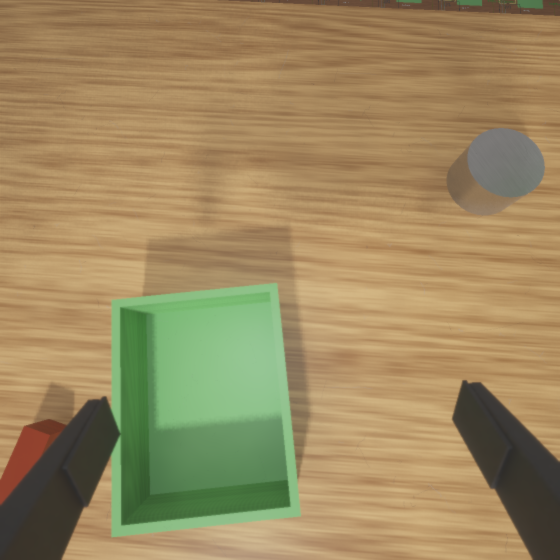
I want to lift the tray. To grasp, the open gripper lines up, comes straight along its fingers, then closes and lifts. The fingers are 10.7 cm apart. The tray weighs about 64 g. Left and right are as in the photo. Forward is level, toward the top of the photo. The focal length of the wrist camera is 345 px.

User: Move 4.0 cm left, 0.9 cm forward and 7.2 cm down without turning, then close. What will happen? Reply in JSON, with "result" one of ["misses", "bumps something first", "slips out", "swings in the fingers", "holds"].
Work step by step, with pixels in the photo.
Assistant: Open fingertips: (106, 372) and (310, 363)
Their height above the table: 1.6 cm
Way in: clear.
The fingers overlap it by 3.4 cm from their tips.
Width at the pads: 8.2 cm
Once gripped, the pads press on it head-on.
Weight: about 64 g
Center of mass: (210, 395)
The pads can hold that.
Answer: {"result": "holds"}

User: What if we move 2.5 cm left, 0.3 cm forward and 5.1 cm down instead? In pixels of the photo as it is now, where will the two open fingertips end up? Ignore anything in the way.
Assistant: (114, 388) and (347, 378)

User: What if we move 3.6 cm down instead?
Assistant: (154, 400) and (412, 388)

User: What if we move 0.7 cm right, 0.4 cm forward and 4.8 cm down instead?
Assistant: (182, 387) and (418, 377)

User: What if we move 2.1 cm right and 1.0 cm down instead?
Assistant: (189, 410) and (504, 396)
